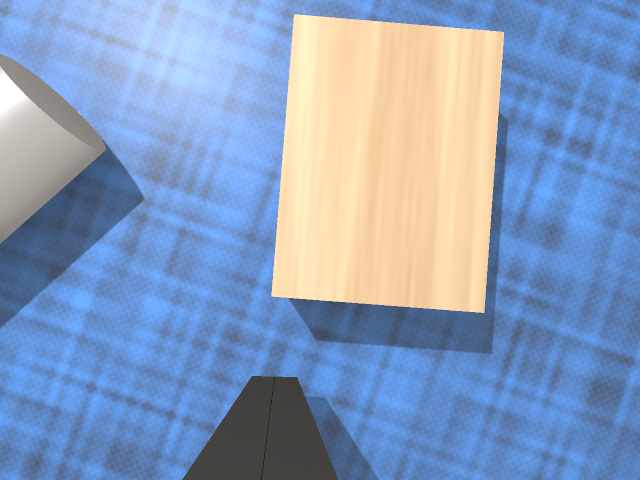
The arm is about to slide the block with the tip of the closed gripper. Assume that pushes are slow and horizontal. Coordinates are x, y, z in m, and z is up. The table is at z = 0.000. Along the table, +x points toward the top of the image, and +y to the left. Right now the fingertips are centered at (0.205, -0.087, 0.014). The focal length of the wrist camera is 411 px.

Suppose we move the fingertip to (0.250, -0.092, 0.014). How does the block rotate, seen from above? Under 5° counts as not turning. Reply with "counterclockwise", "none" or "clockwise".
clockwise

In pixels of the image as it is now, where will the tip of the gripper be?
(294, 233)
